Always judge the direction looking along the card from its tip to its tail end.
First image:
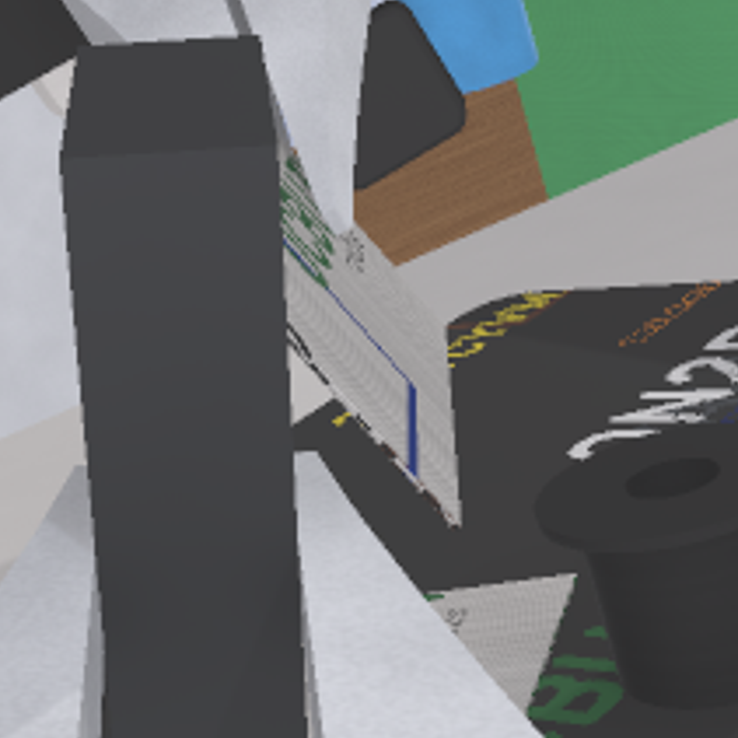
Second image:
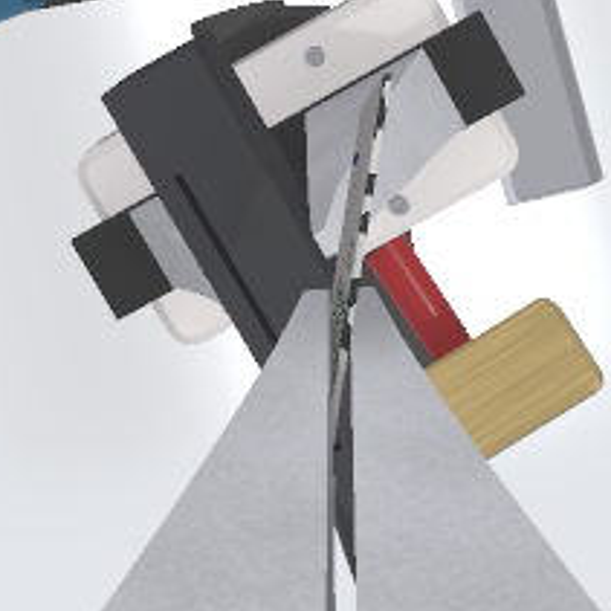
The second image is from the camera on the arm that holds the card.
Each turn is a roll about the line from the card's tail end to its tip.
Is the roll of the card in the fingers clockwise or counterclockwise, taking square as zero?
Counterclockwise
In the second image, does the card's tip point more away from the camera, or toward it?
Away
